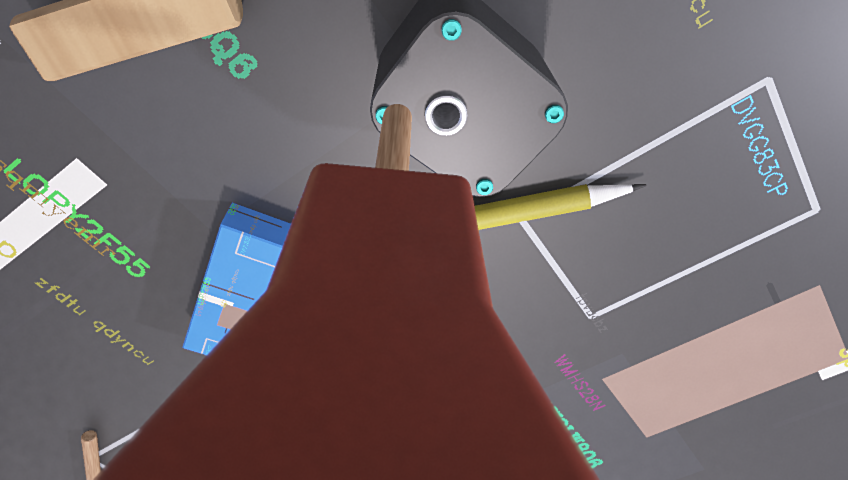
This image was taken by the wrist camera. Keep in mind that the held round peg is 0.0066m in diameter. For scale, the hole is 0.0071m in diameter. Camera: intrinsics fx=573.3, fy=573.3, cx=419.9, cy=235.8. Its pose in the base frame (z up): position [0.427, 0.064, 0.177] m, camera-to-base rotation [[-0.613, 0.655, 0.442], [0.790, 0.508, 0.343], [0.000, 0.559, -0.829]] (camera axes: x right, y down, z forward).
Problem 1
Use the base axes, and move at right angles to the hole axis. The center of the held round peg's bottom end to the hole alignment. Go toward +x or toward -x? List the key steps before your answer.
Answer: Move to the right ≈ 11.6 mm, along [-0.62, 0.78, 0.00]
Move further from the camera ≈ 6.2 mm, along [0.78, 0.62, 0.00]
x: 11.6 × -0.62 + 6.2 × 0.78 = -2.4 mm
So: -x
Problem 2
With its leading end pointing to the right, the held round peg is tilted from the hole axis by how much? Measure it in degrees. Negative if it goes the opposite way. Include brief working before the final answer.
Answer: Leading end at (397, 116)
20 mm back along its center line: (393, 159)
If it were straight, that would be at (394, 155)
The difference has a component of 1.4 px to the left
At about 5.04 px/mm, that's 1.4 / 5.04 = 0.3 mm
Its rear end leans asin(0.3 / 20) = 1° that way, so its leading end points to the right
So: 1
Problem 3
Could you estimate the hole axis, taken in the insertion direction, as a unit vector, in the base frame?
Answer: [0.00, 0.00, -1.00]
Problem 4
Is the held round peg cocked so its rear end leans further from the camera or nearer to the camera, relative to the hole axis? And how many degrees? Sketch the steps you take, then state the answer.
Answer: If it were straight, the held round peg would be seen about 22° from end-on
It's seen about 25° from end-on
Its rear end leans 25 - 22 = 3° further from the camera, so its leading end points nearer to the camera
So: 3° further
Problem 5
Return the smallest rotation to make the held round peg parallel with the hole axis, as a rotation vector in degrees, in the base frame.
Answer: [1, -3, 0]
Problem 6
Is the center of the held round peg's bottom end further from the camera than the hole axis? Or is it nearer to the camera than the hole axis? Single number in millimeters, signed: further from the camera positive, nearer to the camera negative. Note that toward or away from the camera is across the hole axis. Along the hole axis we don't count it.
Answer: -6.2
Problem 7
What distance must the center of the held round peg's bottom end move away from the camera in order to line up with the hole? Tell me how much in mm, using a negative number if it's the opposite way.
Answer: 6.2
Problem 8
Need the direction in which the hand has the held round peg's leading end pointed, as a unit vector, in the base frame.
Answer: [-0.05, -0.02, -1.00]
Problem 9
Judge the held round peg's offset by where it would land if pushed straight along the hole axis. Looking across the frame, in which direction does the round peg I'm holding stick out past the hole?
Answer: To the left.
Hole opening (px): (446, 116)
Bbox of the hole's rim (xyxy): [432, 103, 460, 130]
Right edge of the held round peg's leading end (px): (411, 116)
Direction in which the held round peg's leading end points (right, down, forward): [0.01, -0.60, 0.80]
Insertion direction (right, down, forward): [0.00, -0.56, 0.83]
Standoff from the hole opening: 14.6 mm
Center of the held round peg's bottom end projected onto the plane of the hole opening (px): (399, 93)
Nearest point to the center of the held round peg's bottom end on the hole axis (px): (448, 141)
